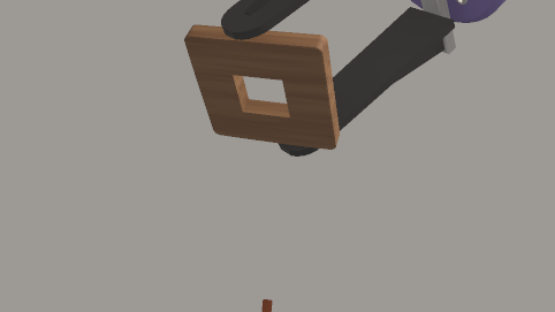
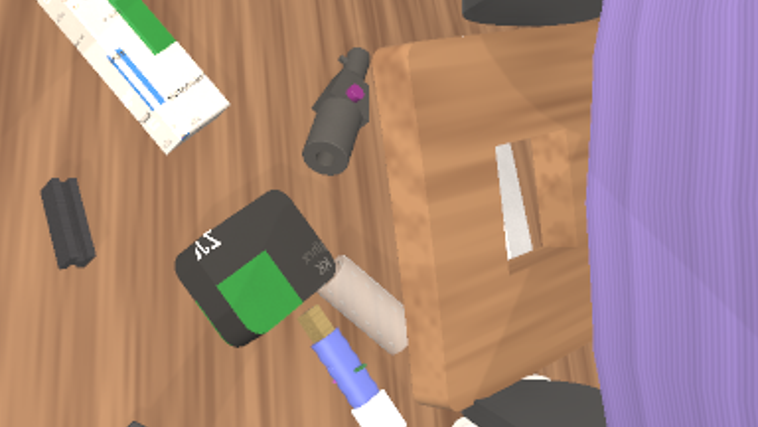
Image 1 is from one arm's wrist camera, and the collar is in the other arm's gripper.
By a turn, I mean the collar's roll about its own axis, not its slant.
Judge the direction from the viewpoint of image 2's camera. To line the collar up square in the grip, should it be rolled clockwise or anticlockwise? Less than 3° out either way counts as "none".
clockwise

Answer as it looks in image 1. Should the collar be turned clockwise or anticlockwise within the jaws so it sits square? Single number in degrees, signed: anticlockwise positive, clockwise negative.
10.7
